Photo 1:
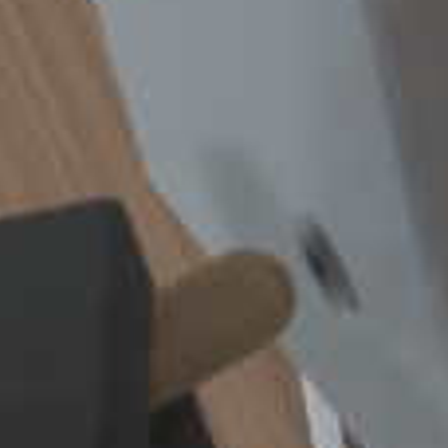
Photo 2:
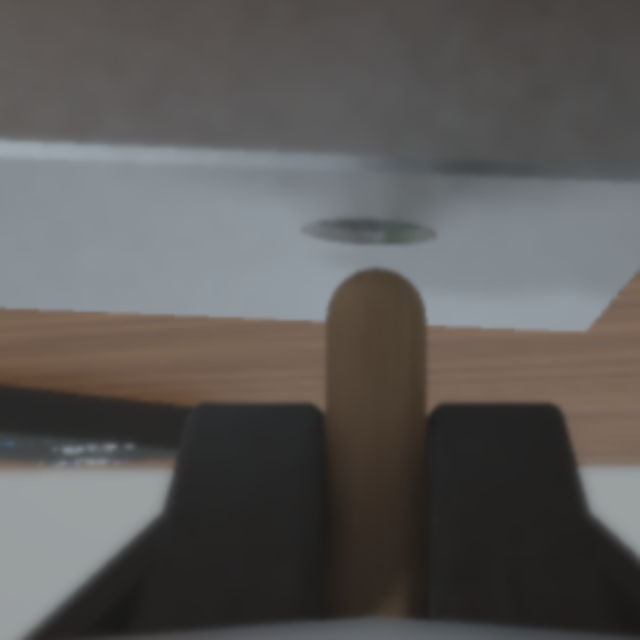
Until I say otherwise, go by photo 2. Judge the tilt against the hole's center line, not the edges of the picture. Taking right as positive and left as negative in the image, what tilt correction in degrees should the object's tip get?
2°

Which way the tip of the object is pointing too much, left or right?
It points too much to the left.

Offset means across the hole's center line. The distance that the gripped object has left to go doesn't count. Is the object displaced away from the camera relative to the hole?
Yes

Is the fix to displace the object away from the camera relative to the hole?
No

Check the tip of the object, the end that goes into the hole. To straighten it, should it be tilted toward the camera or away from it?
Toward the camera

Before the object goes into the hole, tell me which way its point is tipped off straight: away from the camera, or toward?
Away
